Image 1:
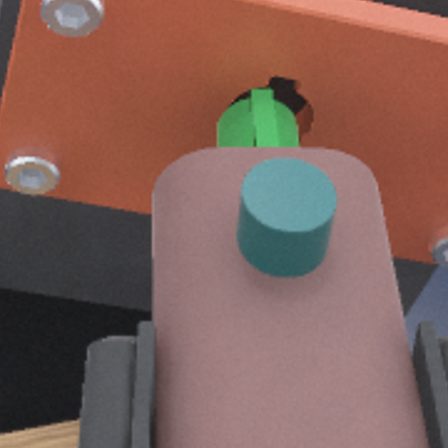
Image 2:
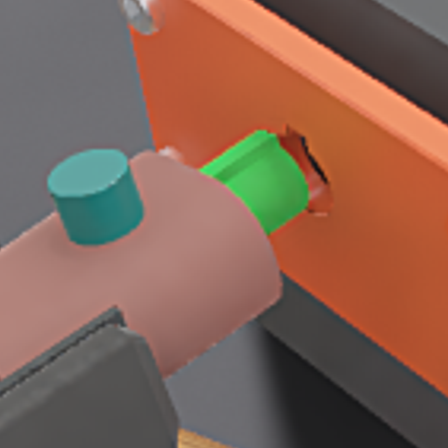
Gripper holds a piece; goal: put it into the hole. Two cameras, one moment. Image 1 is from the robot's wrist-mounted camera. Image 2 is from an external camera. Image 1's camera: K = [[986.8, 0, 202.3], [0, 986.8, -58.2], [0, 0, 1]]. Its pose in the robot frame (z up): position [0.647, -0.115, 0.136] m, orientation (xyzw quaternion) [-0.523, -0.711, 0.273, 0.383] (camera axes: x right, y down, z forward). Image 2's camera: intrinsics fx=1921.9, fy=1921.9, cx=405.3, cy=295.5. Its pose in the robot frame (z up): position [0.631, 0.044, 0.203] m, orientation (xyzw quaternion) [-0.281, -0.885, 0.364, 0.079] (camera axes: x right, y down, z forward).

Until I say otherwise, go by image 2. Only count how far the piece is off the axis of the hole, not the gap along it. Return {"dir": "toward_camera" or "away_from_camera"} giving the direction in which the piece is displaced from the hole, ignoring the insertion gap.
{"dir": "away_from_camera"}

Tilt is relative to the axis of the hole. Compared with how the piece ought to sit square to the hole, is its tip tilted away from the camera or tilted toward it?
Away from the camera

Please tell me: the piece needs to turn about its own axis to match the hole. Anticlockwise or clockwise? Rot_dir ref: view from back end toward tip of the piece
Clockwise

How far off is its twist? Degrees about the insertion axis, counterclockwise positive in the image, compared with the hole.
+12

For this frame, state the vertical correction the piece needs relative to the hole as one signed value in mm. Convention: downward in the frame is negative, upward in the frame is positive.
-1 mm
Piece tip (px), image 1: [256, 124]
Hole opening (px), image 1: [269, 119]
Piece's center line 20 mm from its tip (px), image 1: [271, 270]
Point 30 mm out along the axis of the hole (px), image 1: [286, 351]
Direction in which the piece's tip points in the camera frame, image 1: [-0.03, -0.58, 0.82]
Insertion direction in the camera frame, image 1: [0.00, -0.58, 0.82]
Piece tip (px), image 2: [282, 175]
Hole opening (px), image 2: [301, 175]
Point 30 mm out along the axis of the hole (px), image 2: [88, 318]
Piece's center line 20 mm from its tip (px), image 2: [146, 269]
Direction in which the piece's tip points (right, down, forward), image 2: [0.71, -0.54, 0.46]
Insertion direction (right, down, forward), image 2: [0.73, -0.53, 0.44]
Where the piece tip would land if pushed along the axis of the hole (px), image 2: [292, 168]
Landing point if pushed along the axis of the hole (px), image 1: [255, 116]
